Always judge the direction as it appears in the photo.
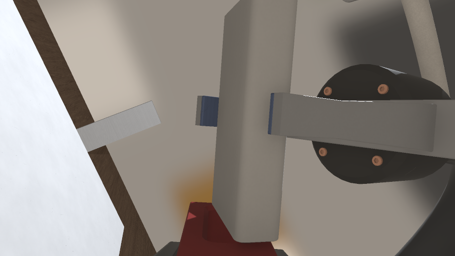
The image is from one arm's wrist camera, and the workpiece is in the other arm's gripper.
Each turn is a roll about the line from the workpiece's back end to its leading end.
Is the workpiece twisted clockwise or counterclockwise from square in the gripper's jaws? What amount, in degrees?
clockwise, 18.7°

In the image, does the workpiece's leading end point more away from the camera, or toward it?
away
